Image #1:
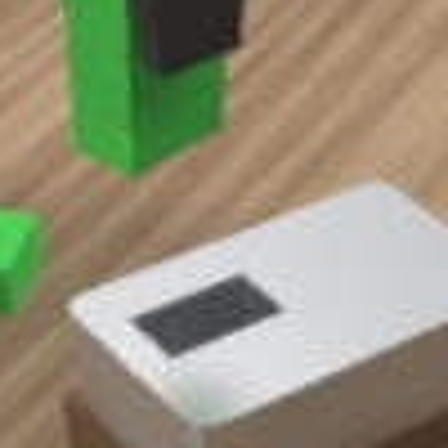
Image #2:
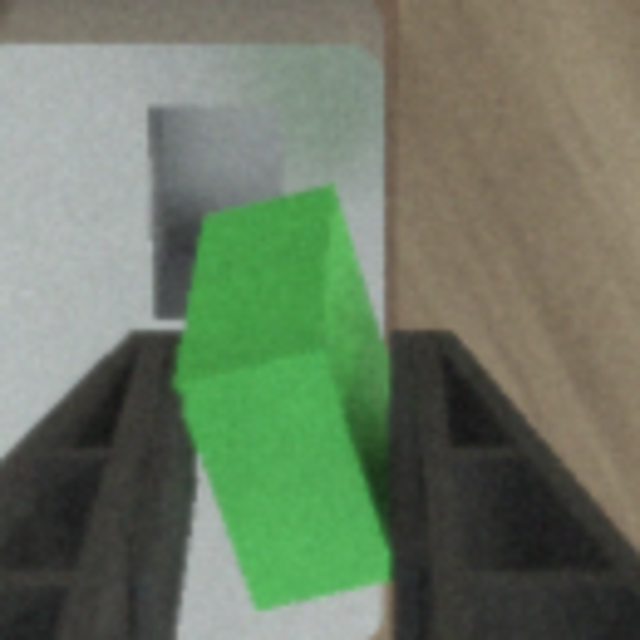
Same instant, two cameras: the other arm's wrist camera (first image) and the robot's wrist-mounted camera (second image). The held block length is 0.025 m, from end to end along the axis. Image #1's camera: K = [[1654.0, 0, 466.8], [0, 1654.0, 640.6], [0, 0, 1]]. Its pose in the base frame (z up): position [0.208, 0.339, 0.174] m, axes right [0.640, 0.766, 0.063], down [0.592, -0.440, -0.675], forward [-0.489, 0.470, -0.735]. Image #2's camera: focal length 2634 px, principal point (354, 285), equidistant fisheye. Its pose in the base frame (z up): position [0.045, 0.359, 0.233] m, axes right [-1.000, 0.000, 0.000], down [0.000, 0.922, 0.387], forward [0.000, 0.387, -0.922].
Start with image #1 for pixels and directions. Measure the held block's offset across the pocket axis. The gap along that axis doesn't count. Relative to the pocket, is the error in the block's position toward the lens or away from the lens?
Away from the lens
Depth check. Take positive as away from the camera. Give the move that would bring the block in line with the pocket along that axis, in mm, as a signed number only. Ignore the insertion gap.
-5.1
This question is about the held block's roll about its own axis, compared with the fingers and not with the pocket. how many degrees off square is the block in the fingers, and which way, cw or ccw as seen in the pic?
16.0° ccw
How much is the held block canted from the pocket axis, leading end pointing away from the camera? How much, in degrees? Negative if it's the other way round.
-0.3
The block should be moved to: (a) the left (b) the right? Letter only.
b
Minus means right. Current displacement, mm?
5.4 mm
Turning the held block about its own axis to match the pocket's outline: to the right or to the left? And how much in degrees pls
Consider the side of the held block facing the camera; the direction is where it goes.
16.0° left
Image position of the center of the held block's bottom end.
(150, 138)
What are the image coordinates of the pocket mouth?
(207, 315)
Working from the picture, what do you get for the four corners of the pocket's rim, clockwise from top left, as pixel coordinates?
(127, 319), (241, 272), (286, 310), (171, 359)
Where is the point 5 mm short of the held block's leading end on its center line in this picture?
(149, 101)
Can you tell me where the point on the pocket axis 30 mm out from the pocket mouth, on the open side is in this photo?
(194, 103)
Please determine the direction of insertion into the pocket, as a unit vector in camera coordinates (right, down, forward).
[-0.06, 0.68, 0.73]
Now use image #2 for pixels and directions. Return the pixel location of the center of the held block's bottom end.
(303, 305)
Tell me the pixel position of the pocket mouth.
(216, 214)
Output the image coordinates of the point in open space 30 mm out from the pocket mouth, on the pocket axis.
(195, 376)
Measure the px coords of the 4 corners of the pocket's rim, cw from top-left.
(147, 106), (281, 106), (283, 319), (153, 319)
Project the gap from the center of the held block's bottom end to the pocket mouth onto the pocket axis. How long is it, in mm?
22.6 mm
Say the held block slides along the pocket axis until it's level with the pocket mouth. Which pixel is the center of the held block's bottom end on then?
(308, 190)
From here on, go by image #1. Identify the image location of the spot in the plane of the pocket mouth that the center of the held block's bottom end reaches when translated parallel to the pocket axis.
(164, 293)
